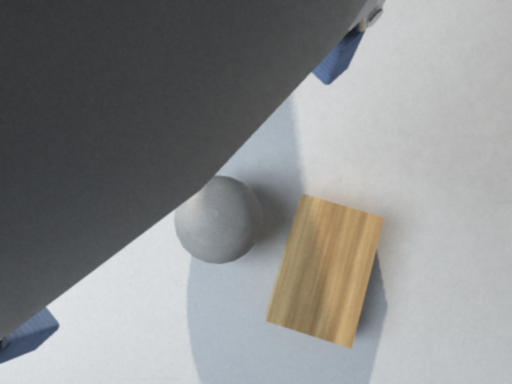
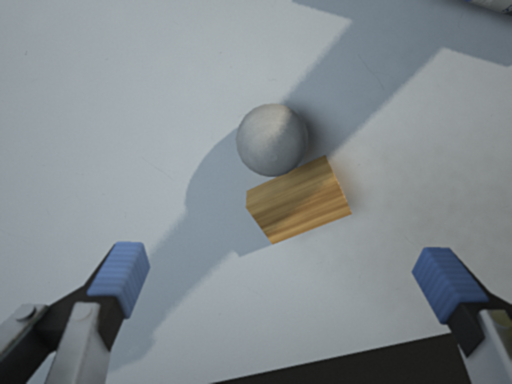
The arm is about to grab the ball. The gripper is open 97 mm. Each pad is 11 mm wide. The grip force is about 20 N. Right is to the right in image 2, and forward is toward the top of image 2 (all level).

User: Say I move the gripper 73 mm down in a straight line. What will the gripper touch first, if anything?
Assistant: Nothing
